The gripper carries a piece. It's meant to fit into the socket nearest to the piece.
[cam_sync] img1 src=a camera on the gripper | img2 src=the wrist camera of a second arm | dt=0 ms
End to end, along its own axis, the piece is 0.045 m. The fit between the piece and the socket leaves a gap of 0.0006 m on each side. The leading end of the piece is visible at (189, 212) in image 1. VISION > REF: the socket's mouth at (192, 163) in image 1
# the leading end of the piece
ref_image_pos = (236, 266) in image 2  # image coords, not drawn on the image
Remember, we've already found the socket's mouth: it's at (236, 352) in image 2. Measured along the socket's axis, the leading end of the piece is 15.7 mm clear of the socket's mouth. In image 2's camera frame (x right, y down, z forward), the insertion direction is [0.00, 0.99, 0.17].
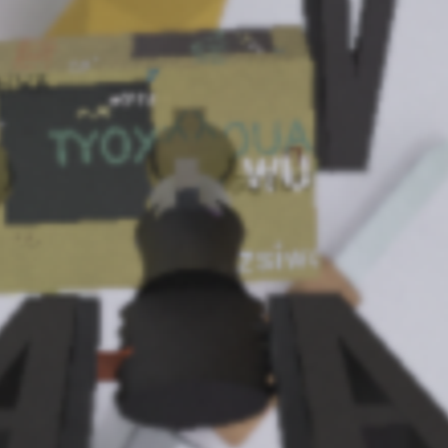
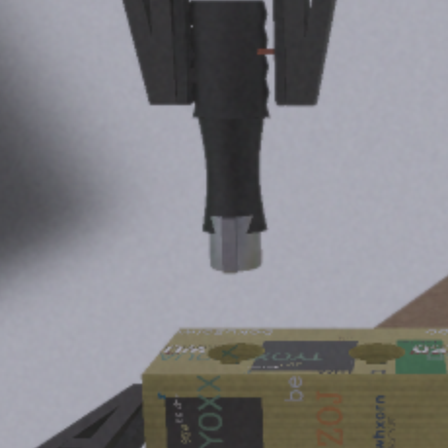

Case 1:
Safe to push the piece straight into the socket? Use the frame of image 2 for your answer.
Yes. It's lined up and straight, so guide it straight in.
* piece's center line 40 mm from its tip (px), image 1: (193, 377)
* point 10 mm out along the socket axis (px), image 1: (193, 193)
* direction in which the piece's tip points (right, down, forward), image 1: [0.01, -0.21, 0.98]
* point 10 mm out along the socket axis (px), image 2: (234, 297)
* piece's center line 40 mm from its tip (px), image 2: (228, 33)
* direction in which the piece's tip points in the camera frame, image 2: [0.00, 0.99, 0.17]
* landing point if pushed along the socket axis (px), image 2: (238, 352)
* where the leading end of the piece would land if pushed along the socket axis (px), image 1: (187, 164)
